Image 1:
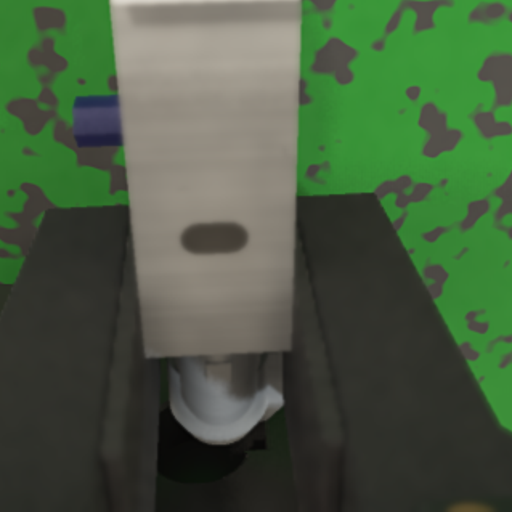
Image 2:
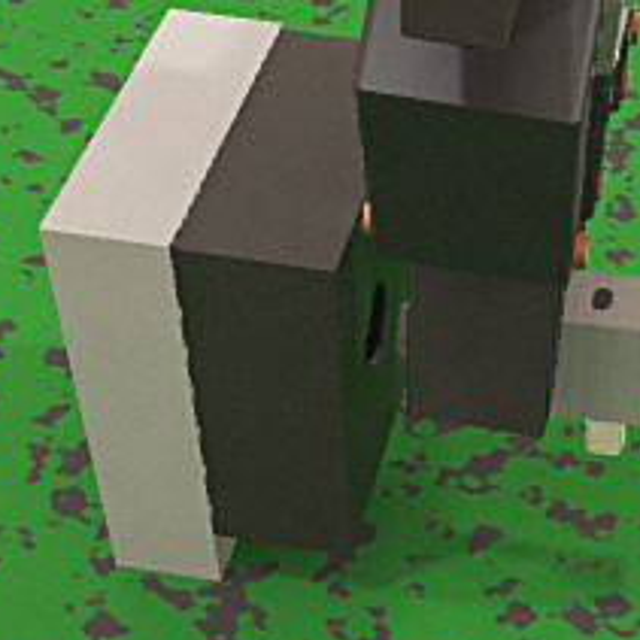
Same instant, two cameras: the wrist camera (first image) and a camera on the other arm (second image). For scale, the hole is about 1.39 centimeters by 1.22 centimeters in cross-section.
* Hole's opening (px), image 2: [377, 322]
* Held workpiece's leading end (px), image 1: [219, 415]
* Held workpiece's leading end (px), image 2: [403, 327]
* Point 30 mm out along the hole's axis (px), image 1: [184, 216]
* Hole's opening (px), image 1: [197, 435]
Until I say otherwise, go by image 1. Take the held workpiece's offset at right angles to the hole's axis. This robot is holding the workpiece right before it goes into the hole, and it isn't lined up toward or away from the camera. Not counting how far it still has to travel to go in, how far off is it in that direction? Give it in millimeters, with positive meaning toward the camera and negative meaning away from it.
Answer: +1.9 mm
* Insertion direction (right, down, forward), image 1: [0.02, 0.89, 0.46]
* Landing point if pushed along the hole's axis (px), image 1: [221, 446]
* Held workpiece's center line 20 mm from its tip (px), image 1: [214, 275]
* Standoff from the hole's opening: 4.9 mm
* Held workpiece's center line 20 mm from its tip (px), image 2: [526, 340]
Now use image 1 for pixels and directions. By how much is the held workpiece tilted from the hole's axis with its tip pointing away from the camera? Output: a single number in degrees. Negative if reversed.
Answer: 2.7
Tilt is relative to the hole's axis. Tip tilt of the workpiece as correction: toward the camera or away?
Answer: As correction, the tip should be tilted 2.7° toward the camera.
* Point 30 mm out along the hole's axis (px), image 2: [560, 348]
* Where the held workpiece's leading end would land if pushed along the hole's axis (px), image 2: [373, 322]
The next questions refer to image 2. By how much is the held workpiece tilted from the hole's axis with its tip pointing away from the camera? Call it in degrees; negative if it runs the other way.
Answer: 1.9
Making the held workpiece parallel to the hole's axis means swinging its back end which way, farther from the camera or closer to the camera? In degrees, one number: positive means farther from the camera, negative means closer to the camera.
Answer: 1.9
